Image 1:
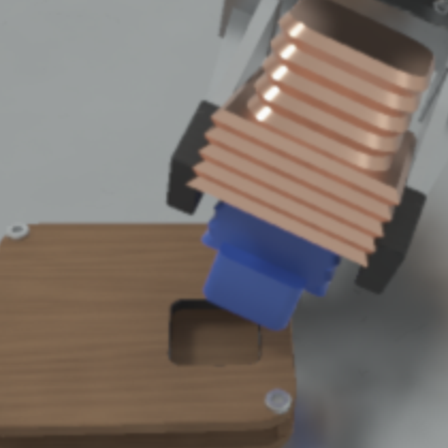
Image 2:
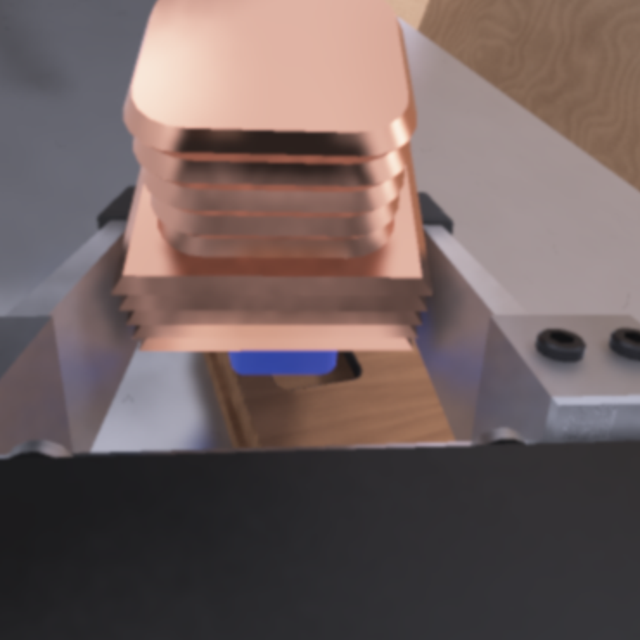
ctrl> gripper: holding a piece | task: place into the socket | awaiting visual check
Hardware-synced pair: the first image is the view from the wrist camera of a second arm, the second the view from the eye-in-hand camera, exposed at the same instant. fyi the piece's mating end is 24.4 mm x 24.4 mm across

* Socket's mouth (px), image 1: (214, 330)
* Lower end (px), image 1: (251, 295)
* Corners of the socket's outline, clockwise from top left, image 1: (171, 299), (256, 298), (260, 363), (169, 364)
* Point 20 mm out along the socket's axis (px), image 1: (214, 279)
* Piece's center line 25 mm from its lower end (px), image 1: (283, 221)
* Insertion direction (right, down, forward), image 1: [-0.06, 0.70, 0.71]
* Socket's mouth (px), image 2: (306, 347)
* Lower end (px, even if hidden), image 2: (284, 330)
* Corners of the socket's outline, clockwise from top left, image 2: (249, 318), (329, 311), (365, 376), (278, 390)
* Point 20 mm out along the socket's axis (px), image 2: (327, 292)
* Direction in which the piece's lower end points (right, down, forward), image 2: [-0.07, 0.58, 0.81]
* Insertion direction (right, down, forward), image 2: [-0.30, 0.76, 0.57]
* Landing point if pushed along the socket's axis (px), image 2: (274, 359)
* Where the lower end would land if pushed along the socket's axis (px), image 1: (250, 322)
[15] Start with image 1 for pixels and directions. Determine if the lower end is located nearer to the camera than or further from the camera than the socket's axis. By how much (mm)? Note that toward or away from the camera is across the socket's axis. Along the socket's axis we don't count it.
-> Further, 3.2 mm
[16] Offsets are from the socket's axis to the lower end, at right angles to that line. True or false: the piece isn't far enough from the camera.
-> False
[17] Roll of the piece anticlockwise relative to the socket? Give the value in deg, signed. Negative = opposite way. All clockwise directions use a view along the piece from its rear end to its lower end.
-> -19.4
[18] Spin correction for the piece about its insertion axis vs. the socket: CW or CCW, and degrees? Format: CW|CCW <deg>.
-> CCW 19.4
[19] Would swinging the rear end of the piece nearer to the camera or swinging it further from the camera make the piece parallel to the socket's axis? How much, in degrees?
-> Nearer, 11.4 degrees
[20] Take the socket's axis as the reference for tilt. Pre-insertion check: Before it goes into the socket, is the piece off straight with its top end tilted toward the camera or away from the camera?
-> Its top end is tilted 11.4° away from the camera.
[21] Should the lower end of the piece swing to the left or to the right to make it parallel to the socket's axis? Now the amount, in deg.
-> Right, 18.8 degrees
